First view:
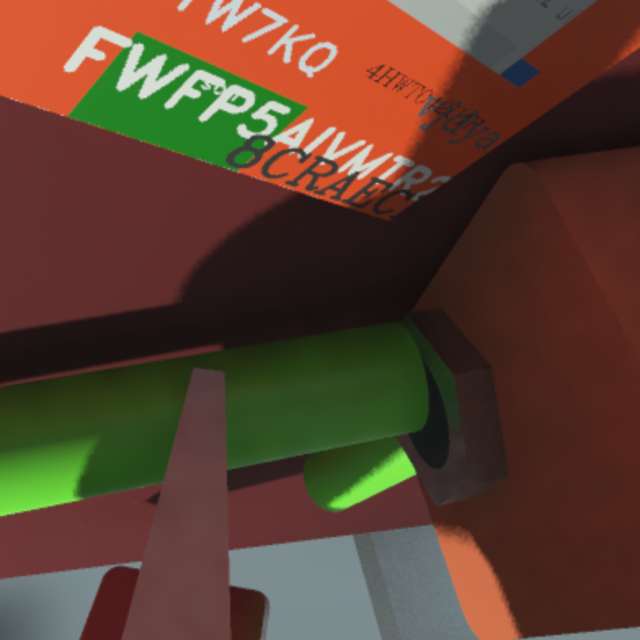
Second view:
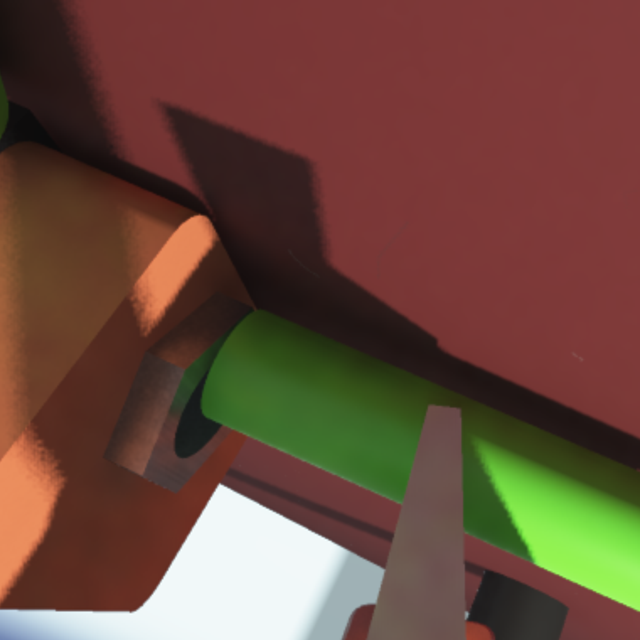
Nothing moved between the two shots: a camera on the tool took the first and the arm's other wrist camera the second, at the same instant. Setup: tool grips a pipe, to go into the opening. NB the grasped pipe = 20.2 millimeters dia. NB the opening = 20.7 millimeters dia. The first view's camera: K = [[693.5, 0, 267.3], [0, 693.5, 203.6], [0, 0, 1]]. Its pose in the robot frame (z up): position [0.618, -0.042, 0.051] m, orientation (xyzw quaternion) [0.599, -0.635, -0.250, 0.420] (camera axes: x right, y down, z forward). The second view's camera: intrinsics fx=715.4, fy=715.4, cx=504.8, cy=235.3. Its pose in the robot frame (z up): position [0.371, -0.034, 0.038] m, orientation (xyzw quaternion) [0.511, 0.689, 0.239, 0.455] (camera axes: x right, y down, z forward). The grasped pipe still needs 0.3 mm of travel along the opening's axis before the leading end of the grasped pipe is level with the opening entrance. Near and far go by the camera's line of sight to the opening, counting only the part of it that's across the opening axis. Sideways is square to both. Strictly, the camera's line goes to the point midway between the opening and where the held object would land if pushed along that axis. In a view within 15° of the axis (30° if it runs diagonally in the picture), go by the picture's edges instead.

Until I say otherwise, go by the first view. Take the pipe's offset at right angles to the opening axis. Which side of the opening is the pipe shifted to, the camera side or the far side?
The far side, 3.2 mm.

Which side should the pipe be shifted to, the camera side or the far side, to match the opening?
The camera side, 3.2 mm.

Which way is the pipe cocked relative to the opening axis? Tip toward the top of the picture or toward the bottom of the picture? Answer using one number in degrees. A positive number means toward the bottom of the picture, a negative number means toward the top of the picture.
1

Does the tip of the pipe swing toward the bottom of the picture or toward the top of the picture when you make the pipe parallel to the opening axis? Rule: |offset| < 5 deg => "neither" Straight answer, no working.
neither
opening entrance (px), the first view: (421, 409)
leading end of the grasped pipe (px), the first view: (404, 375)
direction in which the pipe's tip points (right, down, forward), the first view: [0.97, -0.11, 0.22]
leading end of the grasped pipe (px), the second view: (237, 362)
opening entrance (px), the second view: (214, 400)
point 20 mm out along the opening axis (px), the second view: (318, 449)
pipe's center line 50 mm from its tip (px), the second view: (501, 478)
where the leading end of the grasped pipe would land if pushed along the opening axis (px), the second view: (235, 362)
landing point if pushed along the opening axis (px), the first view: (405, 375)

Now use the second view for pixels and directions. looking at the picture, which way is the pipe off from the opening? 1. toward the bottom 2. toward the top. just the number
2

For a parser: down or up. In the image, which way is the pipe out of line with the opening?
up
